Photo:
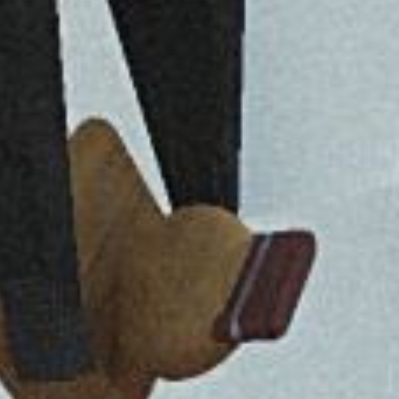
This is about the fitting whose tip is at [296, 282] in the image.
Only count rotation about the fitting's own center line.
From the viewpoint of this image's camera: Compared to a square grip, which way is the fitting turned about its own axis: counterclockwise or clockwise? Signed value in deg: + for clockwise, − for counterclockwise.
-30.0
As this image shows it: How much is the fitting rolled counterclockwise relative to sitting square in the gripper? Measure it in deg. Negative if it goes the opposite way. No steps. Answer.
30.0
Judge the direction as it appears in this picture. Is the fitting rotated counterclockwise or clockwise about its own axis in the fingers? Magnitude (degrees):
Counterclockwise, 30.0°
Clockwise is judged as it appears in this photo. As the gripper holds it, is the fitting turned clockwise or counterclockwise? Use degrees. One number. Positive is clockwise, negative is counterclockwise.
-30.0
